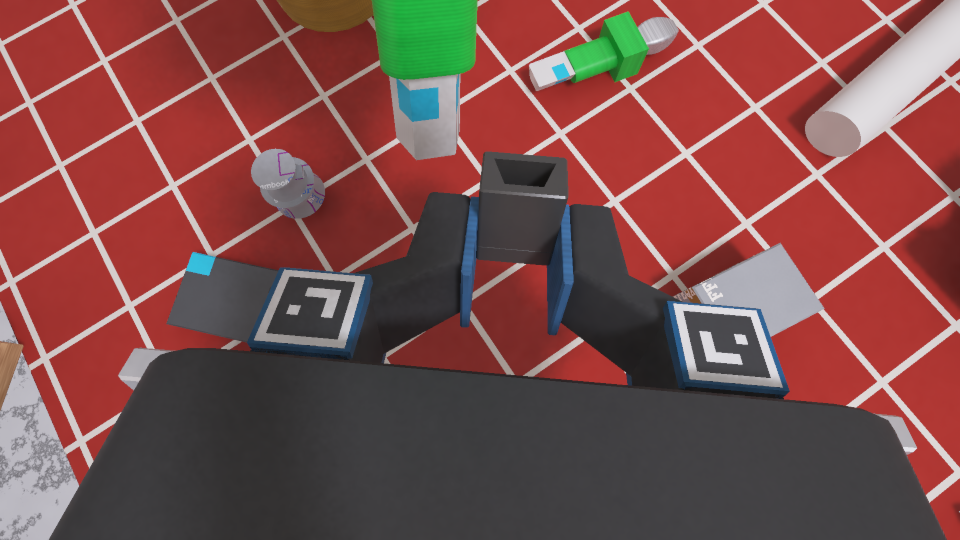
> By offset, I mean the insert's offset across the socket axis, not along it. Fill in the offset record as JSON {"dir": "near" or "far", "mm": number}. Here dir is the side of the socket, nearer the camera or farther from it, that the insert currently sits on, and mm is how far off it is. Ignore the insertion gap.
{"dir": "near", "mm": 1.0}
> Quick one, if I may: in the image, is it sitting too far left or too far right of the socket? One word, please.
left
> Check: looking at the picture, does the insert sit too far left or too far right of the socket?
Too far left
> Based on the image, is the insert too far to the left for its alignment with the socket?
Yes
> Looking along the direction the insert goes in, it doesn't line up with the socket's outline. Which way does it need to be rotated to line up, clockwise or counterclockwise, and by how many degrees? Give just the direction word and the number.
clockwise 20
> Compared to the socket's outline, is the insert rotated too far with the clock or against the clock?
against
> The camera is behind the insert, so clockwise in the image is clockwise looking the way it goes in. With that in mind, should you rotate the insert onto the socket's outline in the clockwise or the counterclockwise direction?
Rotate it in the clockwise direction.
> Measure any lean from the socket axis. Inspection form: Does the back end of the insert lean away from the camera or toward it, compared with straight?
The back end leans 2° away from the camera.
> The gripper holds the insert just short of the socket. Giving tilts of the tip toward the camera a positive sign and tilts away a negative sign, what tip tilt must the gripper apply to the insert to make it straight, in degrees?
-2°
